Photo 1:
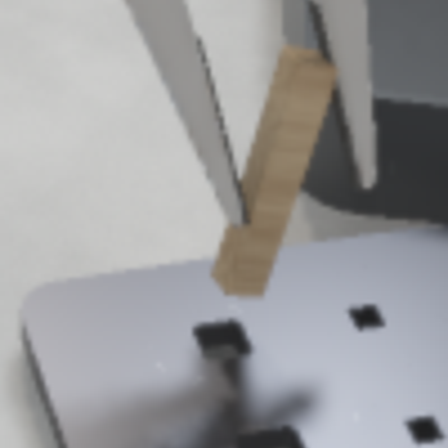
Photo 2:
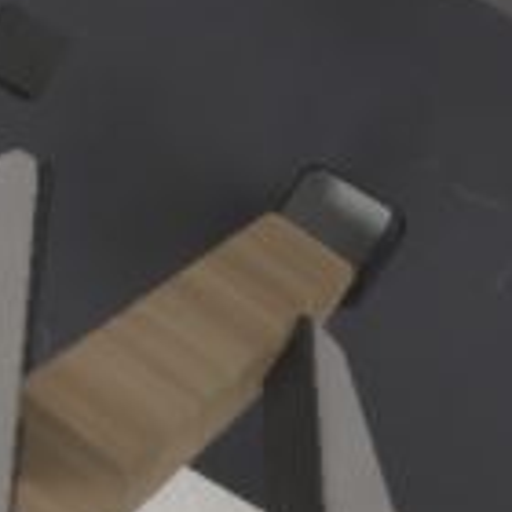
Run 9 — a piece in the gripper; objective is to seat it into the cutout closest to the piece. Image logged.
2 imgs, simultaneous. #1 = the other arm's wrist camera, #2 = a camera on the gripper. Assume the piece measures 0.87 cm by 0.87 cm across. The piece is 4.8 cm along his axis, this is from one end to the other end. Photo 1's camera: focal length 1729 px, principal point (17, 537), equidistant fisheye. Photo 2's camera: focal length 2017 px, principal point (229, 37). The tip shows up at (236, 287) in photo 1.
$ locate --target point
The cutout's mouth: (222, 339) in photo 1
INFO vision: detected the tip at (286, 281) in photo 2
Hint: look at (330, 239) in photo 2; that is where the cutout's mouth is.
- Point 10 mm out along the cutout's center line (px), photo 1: (228, 303)
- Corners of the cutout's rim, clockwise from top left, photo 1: (192, 326), (237, 319), (253, 353), (207, 360)
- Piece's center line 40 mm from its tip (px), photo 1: (297, 97)
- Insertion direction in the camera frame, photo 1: [-0.02, 0.61, 0.79]
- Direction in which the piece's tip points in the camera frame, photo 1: [-0.22, 0.80, 0.56]
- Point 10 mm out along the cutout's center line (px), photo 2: (341, 260)
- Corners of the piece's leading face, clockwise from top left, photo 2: (269, 206), (359, 269), (304, 356), (215, 293)
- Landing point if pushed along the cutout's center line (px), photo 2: (278, 259)
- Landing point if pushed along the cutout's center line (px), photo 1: (230, 324)
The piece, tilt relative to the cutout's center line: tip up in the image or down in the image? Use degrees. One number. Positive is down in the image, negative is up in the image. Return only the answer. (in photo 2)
-3
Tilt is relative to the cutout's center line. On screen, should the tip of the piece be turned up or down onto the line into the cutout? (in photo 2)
down
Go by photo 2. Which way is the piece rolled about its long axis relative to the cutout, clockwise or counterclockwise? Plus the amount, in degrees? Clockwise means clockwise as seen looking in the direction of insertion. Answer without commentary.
0°
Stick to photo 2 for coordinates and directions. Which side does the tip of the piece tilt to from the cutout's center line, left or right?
Right
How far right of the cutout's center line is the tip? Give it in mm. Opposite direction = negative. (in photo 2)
-4.4
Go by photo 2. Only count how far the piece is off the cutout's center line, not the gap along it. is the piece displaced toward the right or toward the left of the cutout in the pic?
toward the left
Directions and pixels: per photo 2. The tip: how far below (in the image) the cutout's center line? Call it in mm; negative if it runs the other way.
1.6
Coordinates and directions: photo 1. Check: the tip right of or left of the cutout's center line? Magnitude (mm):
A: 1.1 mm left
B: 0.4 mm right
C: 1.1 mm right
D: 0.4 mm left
C
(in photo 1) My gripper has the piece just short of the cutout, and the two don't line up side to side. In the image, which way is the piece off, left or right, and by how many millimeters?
Right, 1.1 mm
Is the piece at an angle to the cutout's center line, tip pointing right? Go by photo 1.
No
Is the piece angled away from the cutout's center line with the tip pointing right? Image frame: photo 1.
No
